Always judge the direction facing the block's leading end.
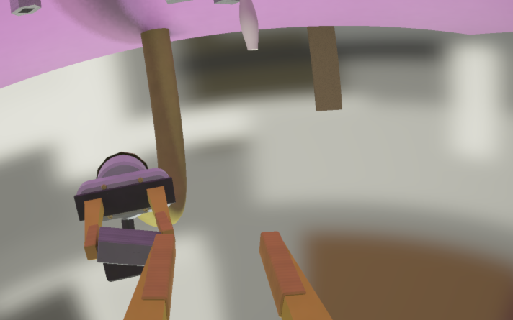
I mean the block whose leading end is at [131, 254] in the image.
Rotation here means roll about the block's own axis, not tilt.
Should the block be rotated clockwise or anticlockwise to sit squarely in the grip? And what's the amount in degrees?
17° anticlockwise
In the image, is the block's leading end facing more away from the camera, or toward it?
toward
